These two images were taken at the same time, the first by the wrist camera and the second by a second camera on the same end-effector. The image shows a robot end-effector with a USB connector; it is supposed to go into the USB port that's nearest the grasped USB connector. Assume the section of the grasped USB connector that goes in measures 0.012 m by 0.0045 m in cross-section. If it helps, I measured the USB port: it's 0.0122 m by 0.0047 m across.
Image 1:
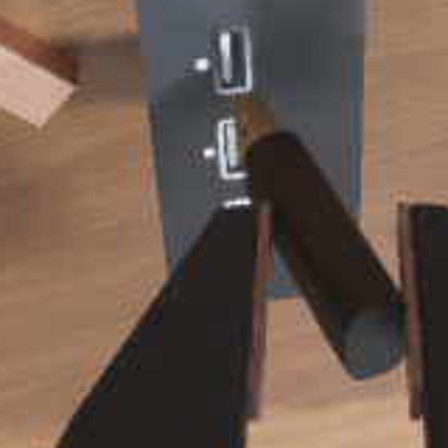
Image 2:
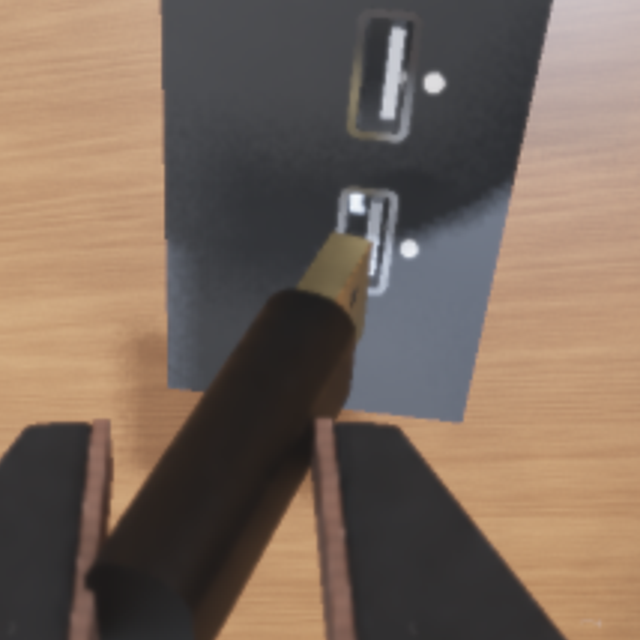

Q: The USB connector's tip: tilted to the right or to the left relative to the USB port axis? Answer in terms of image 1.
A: Left
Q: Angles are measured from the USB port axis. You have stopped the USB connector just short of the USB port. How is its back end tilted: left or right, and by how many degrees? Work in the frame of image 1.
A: Right, 14°
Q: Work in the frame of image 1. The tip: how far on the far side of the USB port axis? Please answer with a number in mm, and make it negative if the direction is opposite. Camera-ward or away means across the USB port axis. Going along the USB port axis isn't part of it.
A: 3.3
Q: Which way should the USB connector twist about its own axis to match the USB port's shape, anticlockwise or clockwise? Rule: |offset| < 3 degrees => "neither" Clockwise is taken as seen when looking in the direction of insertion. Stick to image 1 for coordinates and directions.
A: neither
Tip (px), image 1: [246, 121]
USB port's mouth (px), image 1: [232, 60]
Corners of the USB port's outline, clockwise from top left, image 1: [216, 32], [244, 30], [247, 87], [220, 90]
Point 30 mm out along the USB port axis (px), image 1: [252, 175]
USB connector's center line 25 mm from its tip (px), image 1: [304, 218]
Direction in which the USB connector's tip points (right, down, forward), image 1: [-0.39, -0.53, 0.75]
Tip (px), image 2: [348, 283]
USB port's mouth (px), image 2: [364, 242]
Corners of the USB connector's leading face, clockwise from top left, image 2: [332, 229], [374, 239], [363, 334], [324, 324]
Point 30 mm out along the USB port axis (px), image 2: [338, 411]
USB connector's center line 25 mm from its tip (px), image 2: [259, 429]
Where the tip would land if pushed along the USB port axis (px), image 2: [359, 217]
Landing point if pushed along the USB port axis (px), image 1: [237, 74]
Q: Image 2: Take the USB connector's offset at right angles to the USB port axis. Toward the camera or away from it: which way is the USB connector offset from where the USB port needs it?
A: Toward
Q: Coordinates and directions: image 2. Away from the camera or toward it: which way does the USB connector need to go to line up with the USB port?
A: away
